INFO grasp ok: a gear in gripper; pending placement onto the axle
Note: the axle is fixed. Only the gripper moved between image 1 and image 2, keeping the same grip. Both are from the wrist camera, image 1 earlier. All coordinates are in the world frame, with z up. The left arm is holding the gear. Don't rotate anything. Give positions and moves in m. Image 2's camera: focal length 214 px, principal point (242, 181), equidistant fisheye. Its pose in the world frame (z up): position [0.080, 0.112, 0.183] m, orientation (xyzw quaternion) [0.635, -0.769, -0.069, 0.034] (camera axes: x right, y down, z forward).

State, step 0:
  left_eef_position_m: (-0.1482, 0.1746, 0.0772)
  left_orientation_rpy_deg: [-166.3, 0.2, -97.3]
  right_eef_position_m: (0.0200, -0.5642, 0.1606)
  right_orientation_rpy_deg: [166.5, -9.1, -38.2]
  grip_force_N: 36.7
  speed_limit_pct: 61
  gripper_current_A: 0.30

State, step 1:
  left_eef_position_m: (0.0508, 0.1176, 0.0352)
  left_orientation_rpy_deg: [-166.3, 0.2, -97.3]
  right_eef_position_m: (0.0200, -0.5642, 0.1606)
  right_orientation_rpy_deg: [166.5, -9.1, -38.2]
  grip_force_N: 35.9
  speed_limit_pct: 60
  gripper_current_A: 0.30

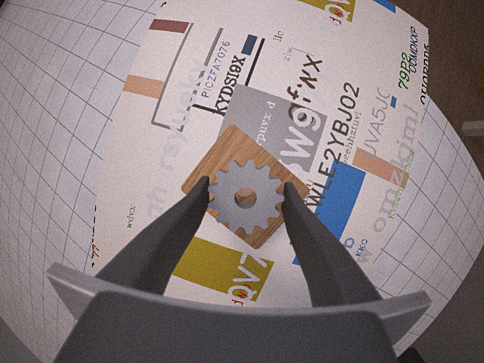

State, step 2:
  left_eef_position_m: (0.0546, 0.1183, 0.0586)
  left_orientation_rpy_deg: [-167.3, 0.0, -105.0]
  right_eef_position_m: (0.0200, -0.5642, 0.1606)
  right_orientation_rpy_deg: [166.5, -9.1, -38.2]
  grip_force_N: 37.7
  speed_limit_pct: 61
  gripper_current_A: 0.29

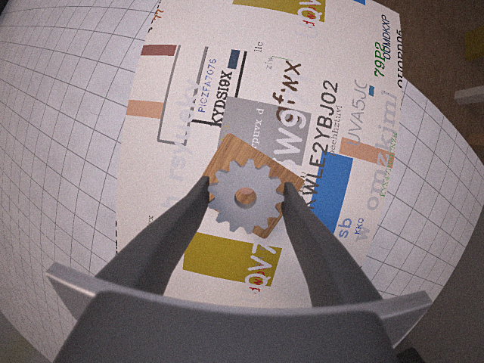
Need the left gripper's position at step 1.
(0.0508, 0.1176, 0.0352)
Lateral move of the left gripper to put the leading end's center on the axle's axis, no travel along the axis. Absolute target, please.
(0.0546, 0.1183, 0.0586)
